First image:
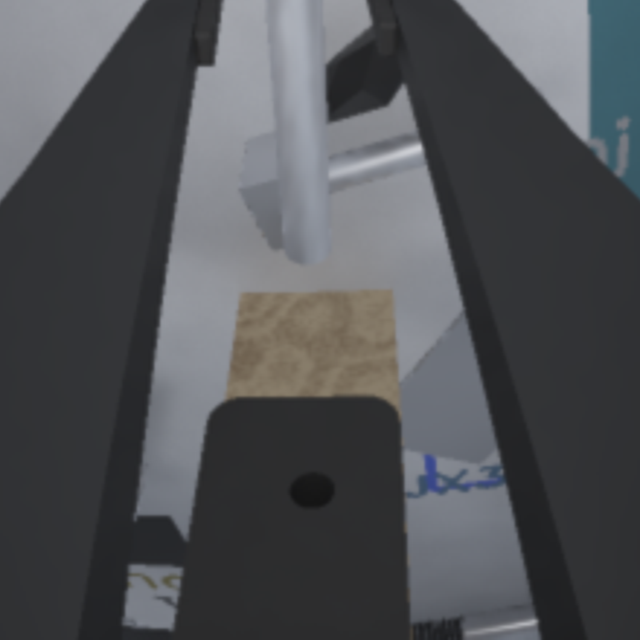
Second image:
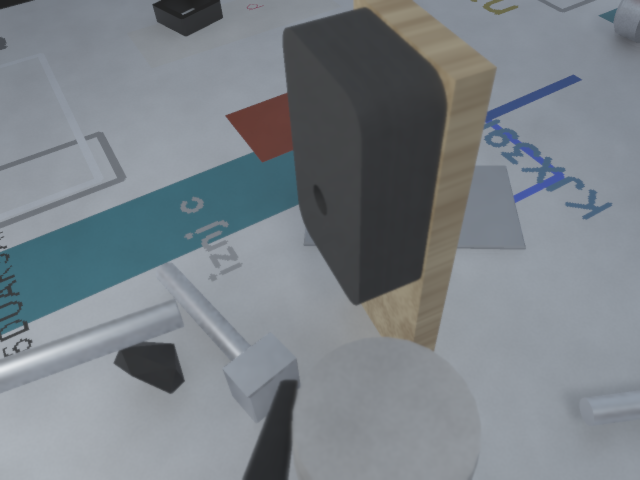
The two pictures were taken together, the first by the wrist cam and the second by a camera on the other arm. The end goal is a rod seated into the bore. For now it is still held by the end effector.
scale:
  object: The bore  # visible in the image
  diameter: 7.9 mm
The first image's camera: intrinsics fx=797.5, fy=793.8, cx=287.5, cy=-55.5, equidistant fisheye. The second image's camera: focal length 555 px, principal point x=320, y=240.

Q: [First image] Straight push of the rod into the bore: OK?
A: Not yet. Shift the rod 3.6 mm left and 22.5 mm toward the camera. Then guide it straight in.
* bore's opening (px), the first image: x=312, y=490
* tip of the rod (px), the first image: x=307, y=249
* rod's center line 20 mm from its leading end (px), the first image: x=302, y=151
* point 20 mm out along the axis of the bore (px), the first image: x=304, y=430
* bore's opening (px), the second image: x=320, y=200
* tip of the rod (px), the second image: x=179, y=312
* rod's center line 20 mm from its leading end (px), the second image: x=99, y=340
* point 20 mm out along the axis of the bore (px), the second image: x=240, y=228
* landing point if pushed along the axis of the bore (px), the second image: x=322, y=257
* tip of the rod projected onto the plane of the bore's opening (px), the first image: x=321, y=392
